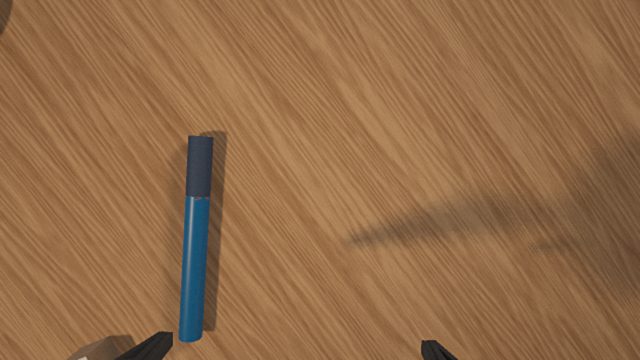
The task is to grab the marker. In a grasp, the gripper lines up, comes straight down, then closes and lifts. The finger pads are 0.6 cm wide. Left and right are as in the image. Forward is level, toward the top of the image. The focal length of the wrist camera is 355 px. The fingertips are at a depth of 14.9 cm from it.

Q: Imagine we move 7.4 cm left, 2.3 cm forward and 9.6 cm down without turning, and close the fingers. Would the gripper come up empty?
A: No

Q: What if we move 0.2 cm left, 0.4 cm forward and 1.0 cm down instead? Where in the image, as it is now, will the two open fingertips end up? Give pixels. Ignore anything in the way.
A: (178, 318) and (410, 325)

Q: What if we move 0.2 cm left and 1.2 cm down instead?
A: (180, 324) and (409, 331)
